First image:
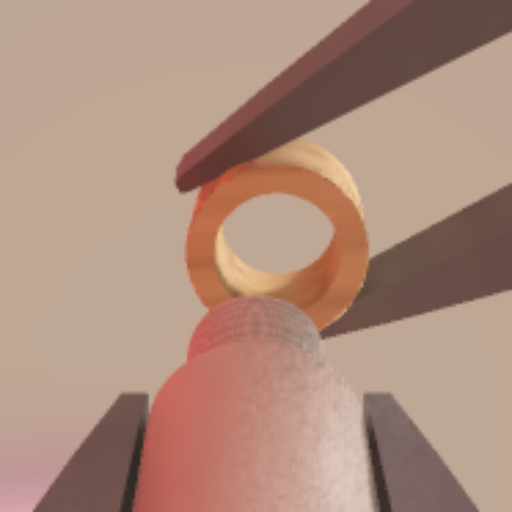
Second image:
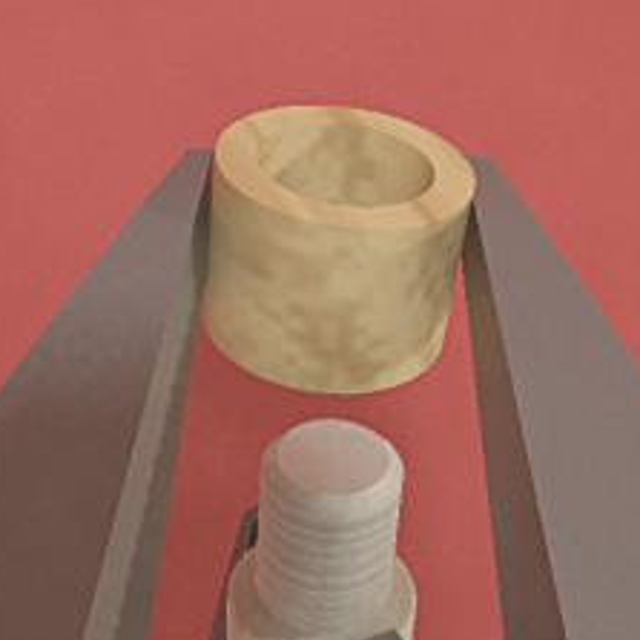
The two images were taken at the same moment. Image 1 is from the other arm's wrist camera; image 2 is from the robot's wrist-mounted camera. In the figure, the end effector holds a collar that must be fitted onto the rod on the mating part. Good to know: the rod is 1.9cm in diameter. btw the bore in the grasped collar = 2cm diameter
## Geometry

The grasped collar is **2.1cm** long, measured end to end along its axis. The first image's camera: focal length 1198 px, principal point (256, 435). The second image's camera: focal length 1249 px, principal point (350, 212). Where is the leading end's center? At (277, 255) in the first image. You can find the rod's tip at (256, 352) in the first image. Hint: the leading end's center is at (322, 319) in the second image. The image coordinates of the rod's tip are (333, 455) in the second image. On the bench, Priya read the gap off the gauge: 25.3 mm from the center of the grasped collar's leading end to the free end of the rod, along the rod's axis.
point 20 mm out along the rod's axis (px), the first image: (256, 297)
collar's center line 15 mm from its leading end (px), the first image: (278, 229)
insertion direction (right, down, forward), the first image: [0.00, 0.49, -0.87]
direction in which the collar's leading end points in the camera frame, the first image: [-0.03, 0.44, -0.90]
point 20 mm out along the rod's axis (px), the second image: (343, 332)
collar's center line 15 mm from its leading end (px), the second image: (338, 210)
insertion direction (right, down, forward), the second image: [-0.07, 0.87, 0.49]
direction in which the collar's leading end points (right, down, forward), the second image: [-0.13, 0.86, 0.49]
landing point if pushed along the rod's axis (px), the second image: (311, 481)
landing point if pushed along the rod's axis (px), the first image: (279, 320)
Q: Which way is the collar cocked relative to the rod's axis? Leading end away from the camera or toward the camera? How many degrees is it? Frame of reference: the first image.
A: 3° toward
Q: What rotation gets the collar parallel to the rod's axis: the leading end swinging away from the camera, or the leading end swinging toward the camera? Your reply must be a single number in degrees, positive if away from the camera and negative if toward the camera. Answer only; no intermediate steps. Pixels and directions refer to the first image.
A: 3
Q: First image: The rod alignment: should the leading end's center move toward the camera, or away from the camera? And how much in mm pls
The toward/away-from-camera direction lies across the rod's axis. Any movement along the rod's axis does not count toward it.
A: 5 mm away
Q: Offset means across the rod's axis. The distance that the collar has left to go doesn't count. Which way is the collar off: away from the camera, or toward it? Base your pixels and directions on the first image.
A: toward
